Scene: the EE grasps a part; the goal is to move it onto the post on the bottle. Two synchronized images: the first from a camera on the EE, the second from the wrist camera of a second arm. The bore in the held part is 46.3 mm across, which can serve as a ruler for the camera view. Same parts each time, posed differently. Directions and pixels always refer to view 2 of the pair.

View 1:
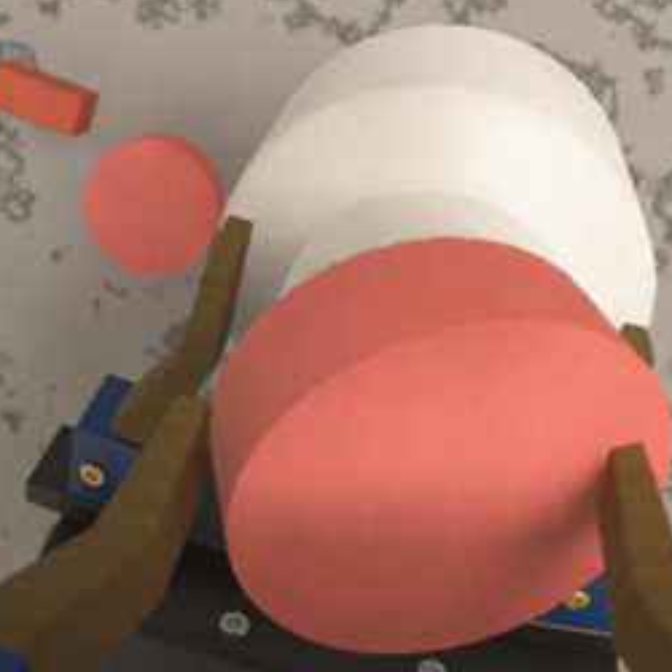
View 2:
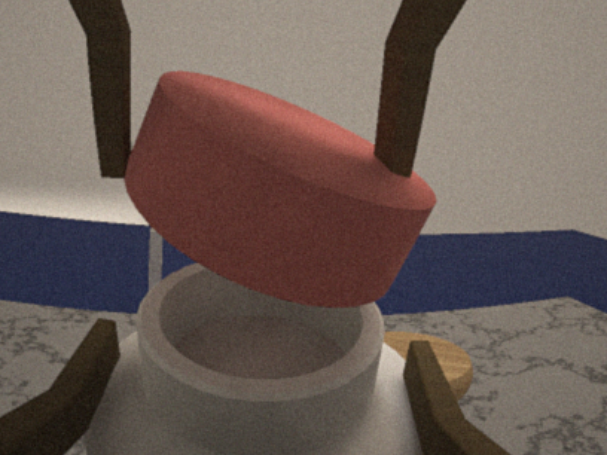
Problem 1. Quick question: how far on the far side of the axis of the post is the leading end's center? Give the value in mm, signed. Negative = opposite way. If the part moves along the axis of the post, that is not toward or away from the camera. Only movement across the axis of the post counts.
6
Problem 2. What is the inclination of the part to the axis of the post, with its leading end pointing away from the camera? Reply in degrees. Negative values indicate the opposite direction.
-2
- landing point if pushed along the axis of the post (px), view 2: (258, 294)

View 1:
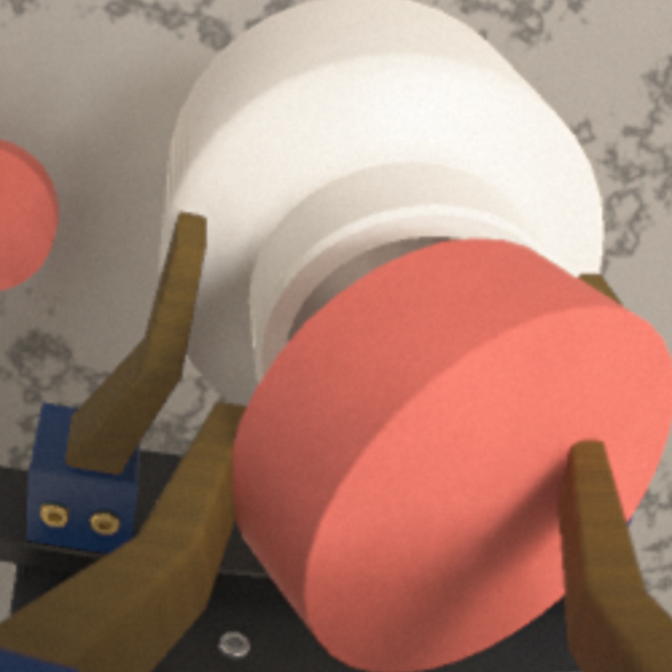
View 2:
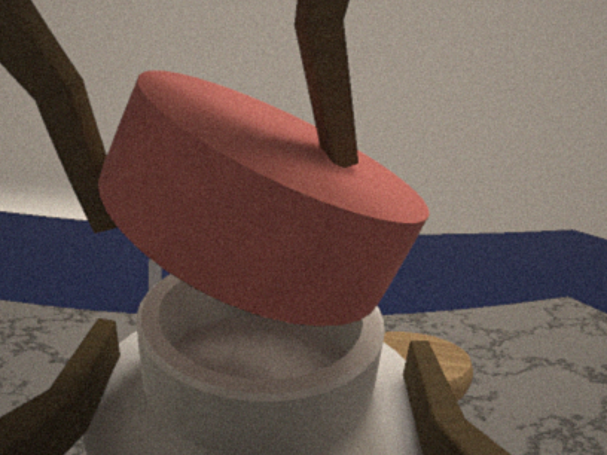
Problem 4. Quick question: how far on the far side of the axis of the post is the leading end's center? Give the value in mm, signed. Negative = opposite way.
1
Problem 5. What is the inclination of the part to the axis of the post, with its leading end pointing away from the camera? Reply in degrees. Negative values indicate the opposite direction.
-3
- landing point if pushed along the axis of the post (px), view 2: (241, 309)

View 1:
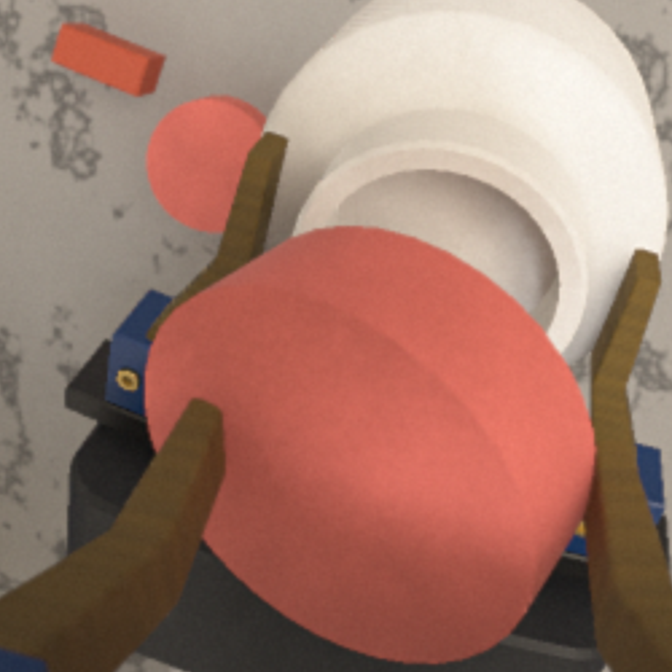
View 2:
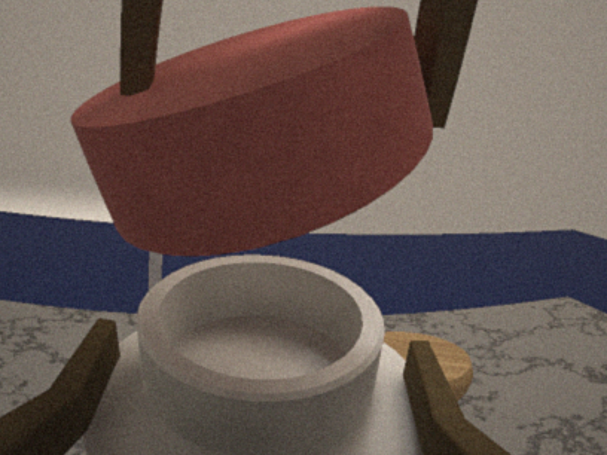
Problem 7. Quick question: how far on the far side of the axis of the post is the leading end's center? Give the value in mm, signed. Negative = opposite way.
-2
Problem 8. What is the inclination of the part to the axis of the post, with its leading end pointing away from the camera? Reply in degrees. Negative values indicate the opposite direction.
3
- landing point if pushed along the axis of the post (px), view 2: (262, 319)

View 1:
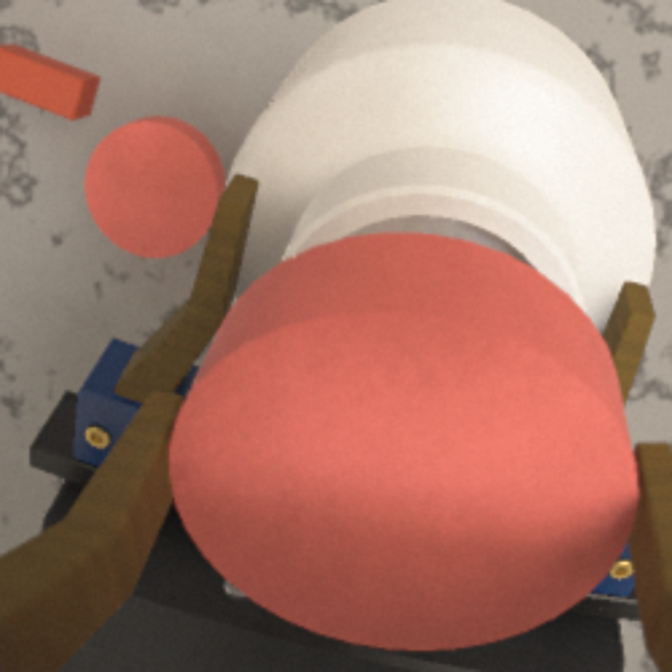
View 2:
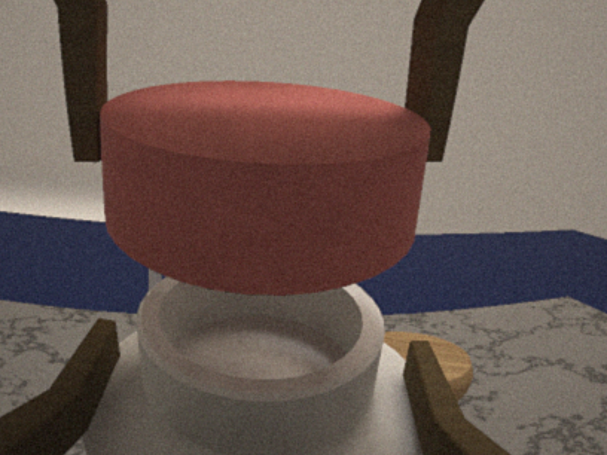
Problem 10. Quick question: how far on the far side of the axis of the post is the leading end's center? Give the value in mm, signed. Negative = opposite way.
0
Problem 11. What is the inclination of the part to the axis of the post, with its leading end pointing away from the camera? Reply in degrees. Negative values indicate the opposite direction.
0
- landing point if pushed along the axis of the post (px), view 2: (257, 310)

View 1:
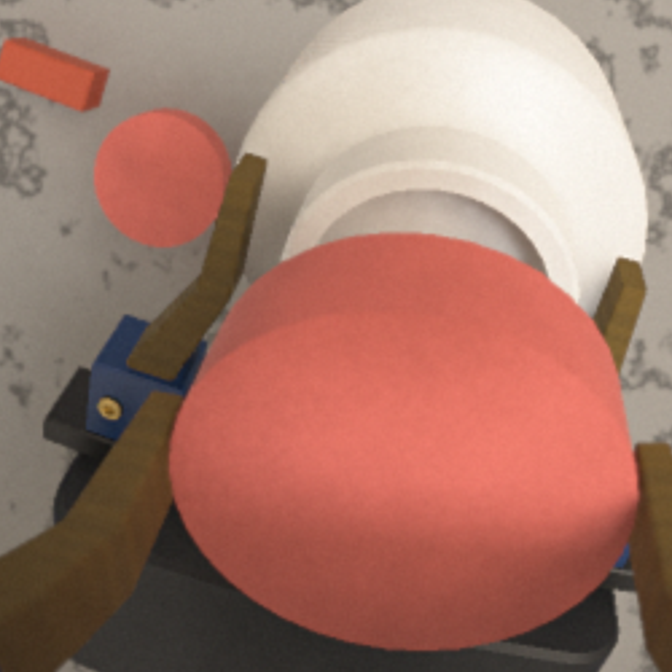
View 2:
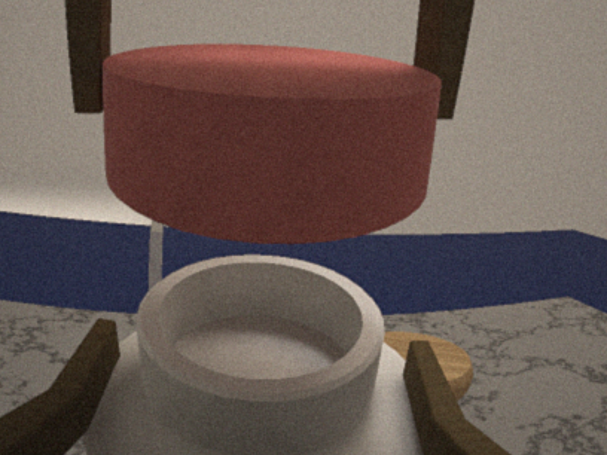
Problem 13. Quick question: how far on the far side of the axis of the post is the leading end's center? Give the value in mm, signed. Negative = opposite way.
0
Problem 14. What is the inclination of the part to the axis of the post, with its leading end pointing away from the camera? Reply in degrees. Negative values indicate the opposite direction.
0
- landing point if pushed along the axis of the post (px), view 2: (260, 311)
